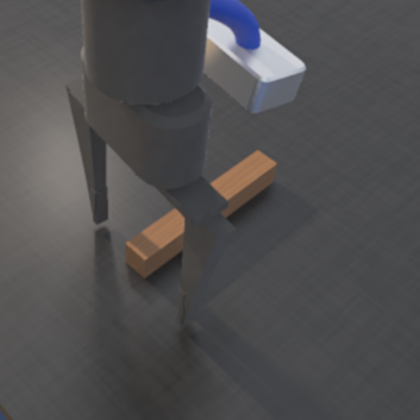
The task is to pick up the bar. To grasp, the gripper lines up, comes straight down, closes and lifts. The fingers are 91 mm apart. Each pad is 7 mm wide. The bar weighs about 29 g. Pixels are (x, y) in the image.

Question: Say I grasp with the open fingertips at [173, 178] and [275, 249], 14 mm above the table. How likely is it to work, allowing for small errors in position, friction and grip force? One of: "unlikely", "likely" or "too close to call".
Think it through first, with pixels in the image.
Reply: Way in: clear.
The fingers overlap it by 5 mm from their tips.
Width at the pads: 18 mm
Once gripped, the pads press on it head-on.
Weight: about 29 g
Center of mass: [204, 210], 4 mm horizontally from the middle of where it's gripped
The pads can hold that.
Answer: likely
